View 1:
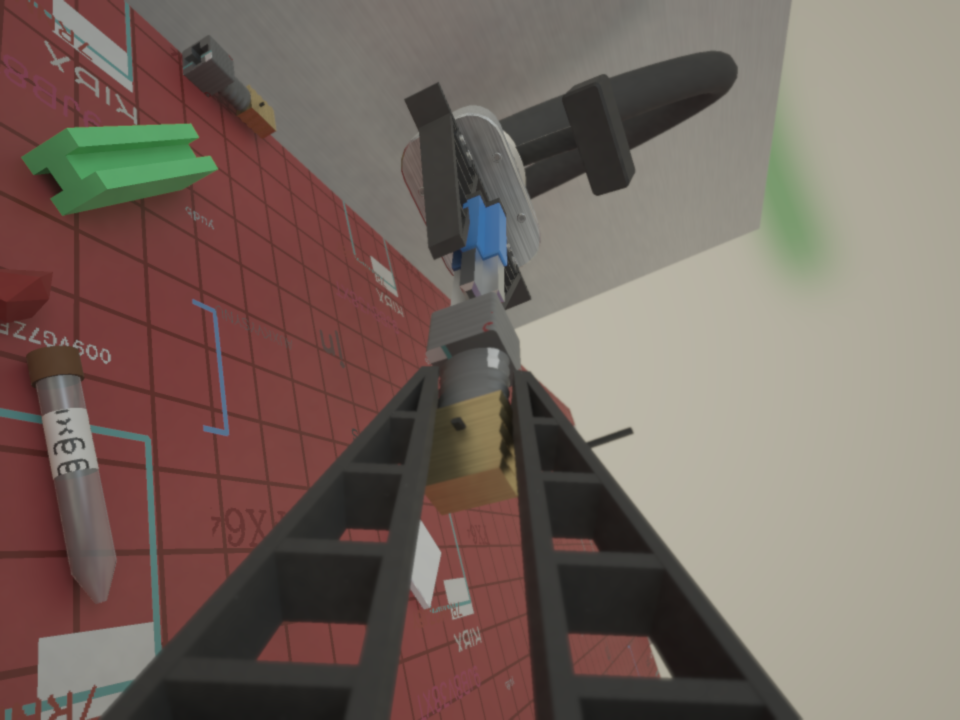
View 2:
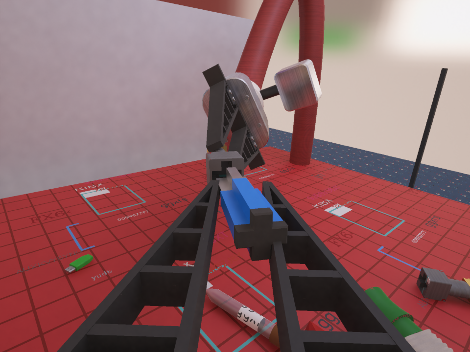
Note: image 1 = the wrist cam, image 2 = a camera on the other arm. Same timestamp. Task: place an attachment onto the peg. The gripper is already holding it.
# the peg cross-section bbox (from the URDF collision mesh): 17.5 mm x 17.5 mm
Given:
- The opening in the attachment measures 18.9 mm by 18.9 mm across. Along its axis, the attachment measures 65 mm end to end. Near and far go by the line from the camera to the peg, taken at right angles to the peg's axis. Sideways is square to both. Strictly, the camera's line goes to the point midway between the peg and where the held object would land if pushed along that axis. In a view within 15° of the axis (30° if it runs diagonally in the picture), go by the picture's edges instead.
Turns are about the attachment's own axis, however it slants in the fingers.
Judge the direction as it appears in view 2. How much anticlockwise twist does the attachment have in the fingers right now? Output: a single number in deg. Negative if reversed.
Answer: -26.1
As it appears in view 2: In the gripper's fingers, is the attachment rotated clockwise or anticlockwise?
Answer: clockwise
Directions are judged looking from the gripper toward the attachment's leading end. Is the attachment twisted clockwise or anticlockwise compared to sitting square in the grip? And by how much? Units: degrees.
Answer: 26.1 degrees anticlockwise
